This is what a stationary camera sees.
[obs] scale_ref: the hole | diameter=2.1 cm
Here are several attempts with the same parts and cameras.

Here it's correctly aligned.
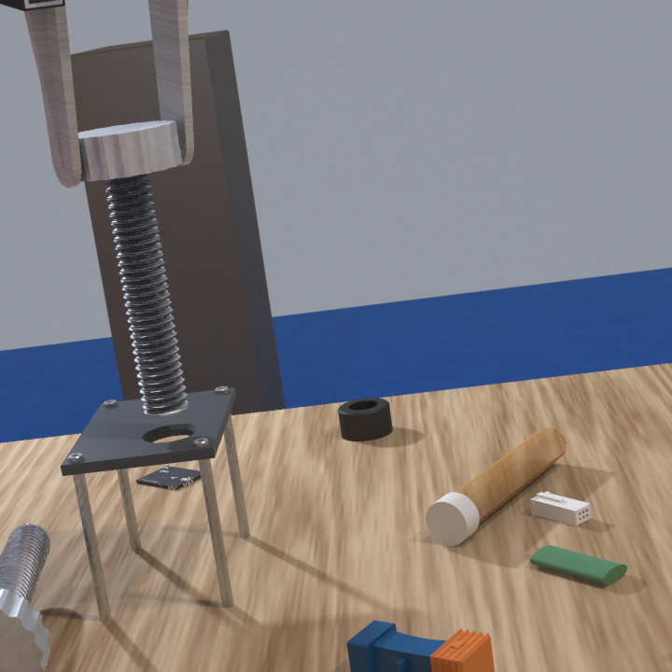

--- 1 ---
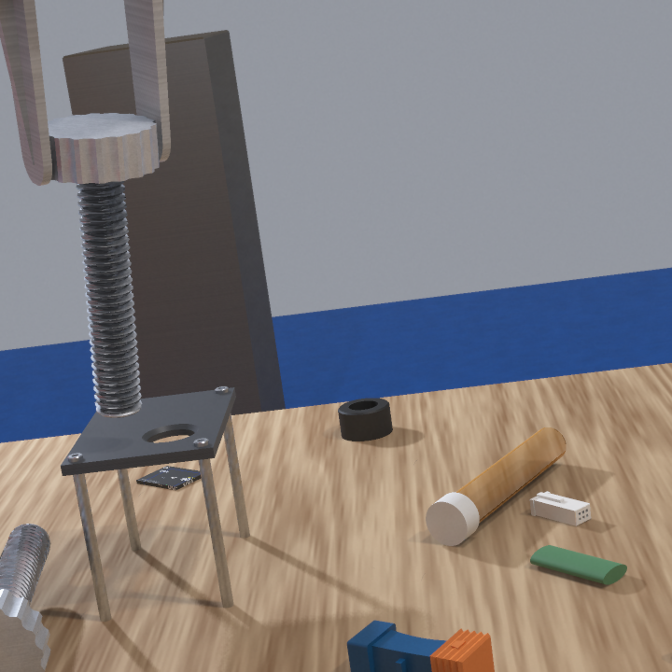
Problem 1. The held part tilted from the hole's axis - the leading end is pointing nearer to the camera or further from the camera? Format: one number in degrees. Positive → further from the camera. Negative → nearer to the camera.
8.2
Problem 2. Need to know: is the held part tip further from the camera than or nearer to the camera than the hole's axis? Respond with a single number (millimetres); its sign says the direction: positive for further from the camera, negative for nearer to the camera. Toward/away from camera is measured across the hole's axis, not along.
-7
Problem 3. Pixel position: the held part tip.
(119, 409)
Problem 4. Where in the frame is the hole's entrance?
(170, 433)

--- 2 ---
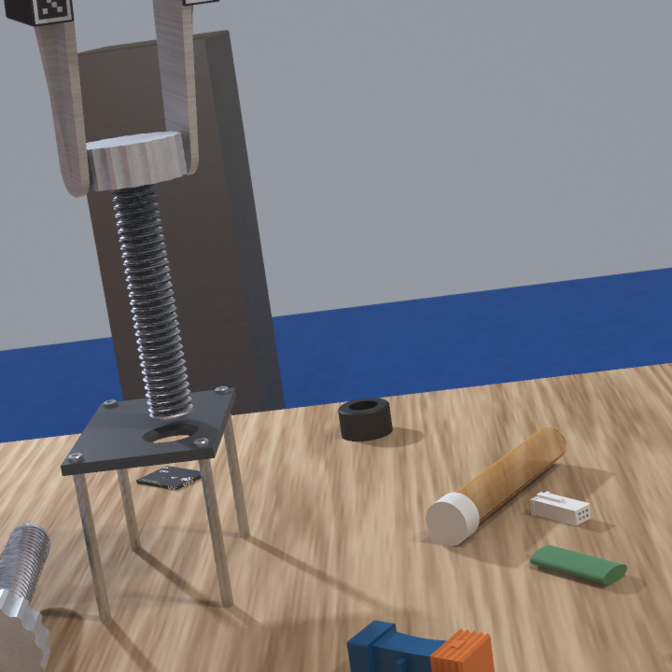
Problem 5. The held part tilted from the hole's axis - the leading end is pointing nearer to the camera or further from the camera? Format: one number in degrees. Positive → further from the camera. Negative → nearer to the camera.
0.0
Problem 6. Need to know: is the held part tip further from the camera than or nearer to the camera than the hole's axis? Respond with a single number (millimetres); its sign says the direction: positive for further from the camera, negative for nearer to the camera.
15
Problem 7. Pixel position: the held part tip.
(171, 414)
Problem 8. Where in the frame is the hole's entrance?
(170, 433)

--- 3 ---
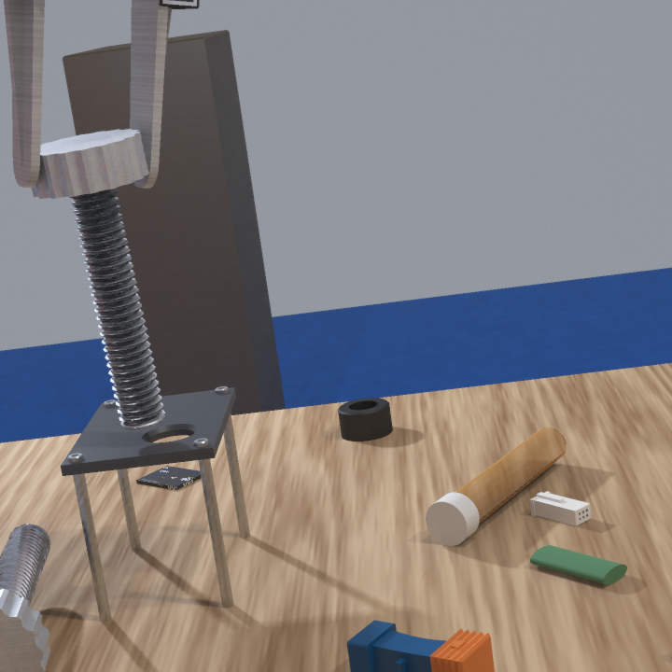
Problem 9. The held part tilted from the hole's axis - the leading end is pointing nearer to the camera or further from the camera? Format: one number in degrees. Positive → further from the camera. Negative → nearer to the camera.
2.9
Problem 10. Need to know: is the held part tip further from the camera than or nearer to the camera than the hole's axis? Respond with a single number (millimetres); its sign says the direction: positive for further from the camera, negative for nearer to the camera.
-4
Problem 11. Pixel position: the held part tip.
(143, 421)
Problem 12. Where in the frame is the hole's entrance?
(170, 433)
